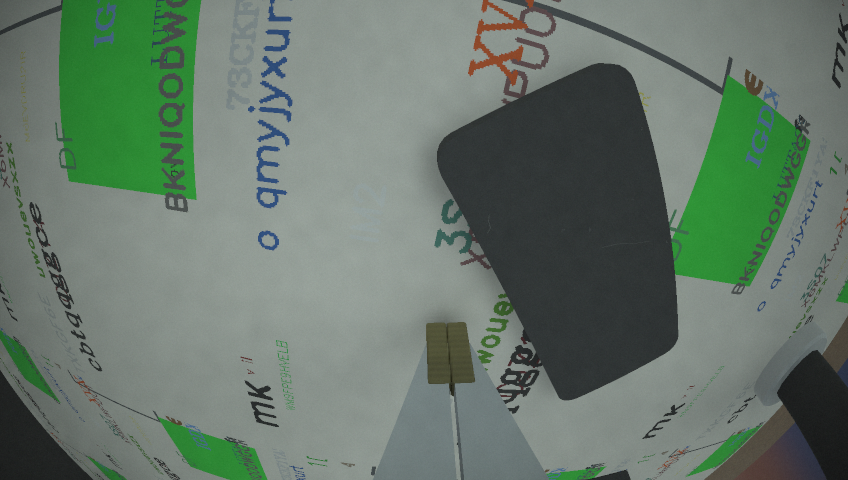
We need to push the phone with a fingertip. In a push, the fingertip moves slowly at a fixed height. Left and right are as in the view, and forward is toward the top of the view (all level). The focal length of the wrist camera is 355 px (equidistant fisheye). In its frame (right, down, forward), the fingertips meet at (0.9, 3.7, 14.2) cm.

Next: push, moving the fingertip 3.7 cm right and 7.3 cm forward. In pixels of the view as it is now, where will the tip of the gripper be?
(564, 156)

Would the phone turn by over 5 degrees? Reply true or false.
true

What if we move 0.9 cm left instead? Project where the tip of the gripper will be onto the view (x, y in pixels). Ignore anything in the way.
(424, 330)

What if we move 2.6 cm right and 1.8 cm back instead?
(502, 357)
